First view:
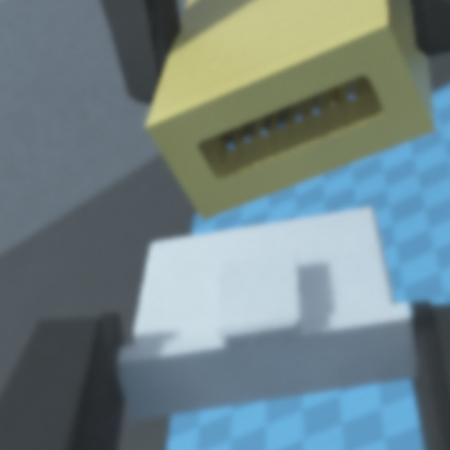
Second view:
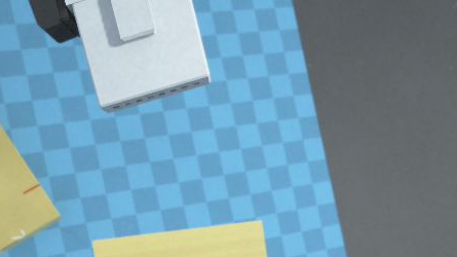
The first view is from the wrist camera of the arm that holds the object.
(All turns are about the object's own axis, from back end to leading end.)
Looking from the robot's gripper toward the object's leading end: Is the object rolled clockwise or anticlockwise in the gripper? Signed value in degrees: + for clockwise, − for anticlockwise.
-8
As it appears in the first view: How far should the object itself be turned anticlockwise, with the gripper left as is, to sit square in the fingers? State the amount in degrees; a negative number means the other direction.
-8
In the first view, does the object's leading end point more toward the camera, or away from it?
away
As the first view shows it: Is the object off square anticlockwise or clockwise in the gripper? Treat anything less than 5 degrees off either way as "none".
anticlockwise
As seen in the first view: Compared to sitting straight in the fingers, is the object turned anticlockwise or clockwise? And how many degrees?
anticlockwise, 8 degrees
